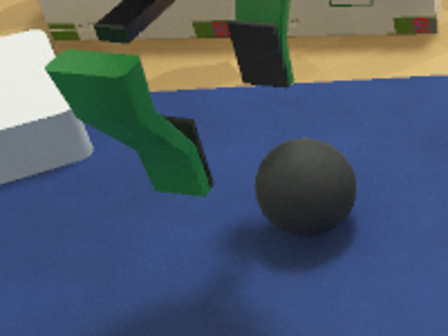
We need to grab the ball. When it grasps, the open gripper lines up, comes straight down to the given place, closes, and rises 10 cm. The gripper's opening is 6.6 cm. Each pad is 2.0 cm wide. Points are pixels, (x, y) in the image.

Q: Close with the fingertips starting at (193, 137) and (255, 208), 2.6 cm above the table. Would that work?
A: No
